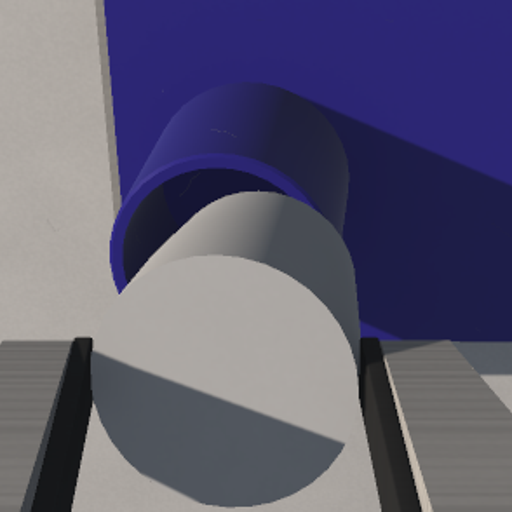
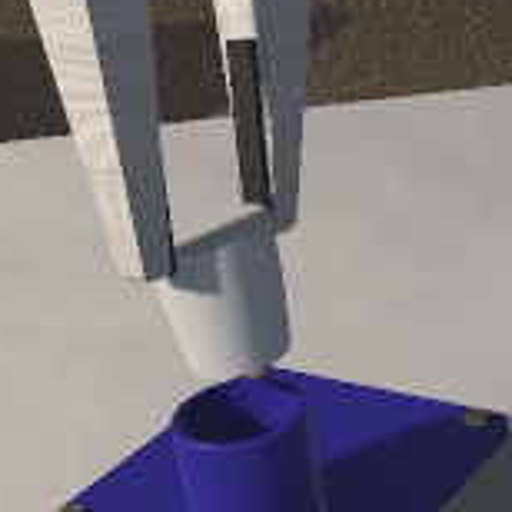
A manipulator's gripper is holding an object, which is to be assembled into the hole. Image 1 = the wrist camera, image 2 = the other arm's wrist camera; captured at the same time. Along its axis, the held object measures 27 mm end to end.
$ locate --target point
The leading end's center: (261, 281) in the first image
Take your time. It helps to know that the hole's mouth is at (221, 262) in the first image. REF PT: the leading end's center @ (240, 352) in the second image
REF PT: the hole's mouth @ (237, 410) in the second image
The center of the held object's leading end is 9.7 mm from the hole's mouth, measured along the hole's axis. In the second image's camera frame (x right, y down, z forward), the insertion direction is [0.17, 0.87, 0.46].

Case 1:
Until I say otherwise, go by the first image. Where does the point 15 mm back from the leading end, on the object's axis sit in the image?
(241, 333)
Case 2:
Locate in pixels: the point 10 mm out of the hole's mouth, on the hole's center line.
(209, 298)
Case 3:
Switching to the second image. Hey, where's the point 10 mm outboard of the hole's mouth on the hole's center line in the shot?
(229, 367)
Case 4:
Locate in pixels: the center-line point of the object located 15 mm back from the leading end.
(221, 285)
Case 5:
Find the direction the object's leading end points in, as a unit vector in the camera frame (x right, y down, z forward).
[0.24, 0.87, 0.43]
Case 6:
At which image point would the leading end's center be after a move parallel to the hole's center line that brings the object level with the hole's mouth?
(248, 394)
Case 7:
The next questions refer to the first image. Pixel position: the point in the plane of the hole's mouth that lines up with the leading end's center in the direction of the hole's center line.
(270, 246)
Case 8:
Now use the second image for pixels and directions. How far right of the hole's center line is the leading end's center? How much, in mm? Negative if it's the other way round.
2.6
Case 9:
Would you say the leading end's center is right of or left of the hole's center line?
Right
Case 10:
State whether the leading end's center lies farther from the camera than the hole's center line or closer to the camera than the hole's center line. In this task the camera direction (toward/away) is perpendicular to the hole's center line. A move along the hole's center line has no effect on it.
Farther
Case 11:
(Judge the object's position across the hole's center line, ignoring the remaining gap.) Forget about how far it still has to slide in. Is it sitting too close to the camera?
No
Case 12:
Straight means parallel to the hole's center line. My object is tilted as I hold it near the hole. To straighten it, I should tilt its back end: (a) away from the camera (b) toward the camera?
b
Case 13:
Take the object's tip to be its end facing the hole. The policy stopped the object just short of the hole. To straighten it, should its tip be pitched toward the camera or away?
Its tip should be pitched away from the camera.
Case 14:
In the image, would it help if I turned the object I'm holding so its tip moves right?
No
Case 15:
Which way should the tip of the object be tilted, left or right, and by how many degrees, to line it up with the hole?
Left, 4 degrees
